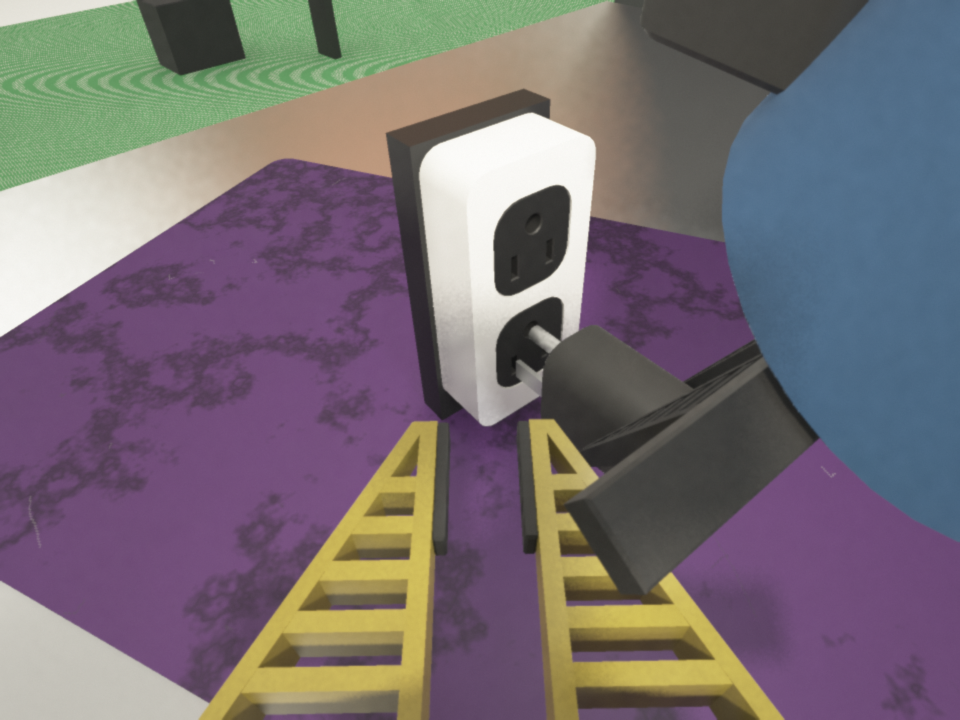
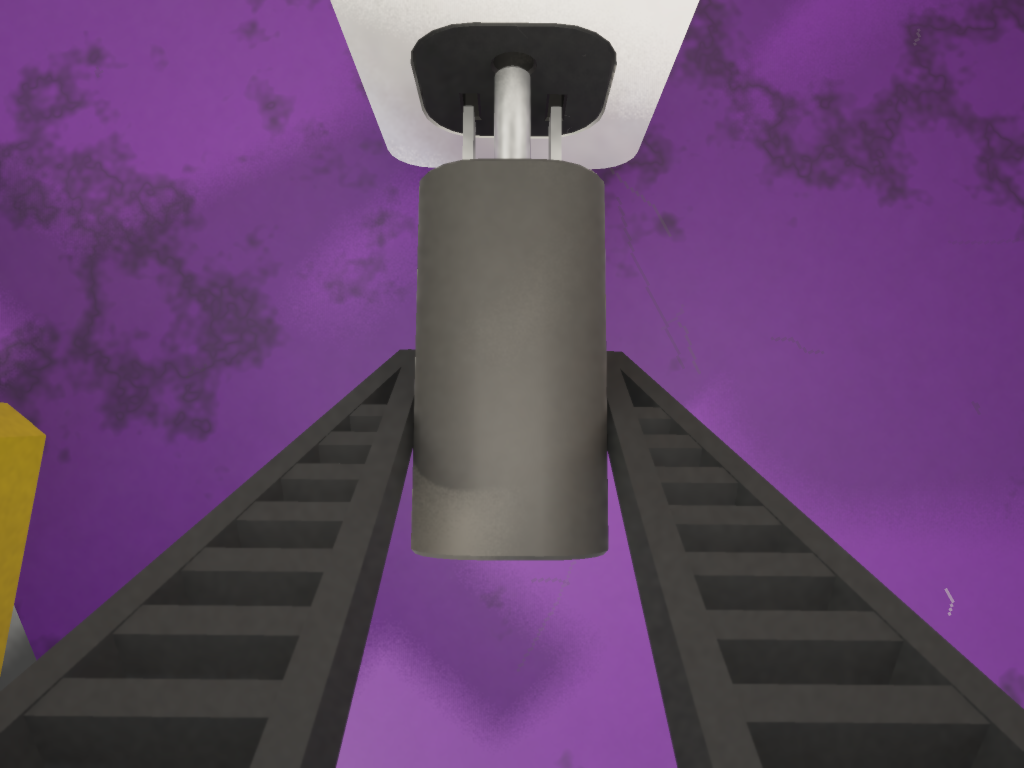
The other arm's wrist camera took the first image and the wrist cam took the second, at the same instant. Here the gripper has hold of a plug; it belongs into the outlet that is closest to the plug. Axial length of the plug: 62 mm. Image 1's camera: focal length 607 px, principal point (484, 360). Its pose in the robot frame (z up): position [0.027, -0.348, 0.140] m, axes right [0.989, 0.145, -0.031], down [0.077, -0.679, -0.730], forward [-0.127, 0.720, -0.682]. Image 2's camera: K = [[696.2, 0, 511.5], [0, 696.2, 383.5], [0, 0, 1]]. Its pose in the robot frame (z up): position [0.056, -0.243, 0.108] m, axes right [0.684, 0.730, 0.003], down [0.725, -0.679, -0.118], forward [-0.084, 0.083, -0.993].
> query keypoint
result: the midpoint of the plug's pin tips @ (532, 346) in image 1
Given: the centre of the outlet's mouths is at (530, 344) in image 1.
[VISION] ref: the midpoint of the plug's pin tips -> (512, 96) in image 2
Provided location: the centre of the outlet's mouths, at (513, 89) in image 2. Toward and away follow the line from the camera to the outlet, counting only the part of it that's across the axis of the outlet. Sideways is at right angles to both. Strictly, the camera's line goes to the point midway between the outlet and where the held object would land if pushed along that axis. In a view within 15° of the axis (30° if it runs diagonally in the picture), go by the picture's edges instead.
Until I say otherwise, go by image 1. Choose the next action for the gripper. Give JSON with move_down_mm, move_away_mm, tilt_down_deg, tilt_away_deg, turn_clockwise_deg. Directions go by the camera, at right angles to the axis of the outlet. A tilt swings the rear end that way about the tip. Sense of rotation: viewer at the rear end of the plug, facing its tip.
{"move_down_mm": -0.1, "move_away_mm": 0.1, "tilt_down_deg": 0, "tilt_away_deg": 0, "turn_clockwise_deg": 0}
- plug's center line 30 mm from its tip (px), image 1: (604, 400)
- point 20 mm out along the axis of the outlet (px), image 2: (512, 224)
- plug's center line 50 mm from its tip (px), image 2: (510, 449)
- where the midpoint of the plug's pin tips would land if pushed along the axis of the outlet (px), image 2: (512, 89)
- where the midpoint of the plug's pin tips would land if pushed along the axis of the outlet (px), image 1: (530, 344)
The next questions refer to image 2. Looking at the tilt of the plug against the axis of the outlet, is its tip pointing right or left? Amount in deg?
left, 0.2°
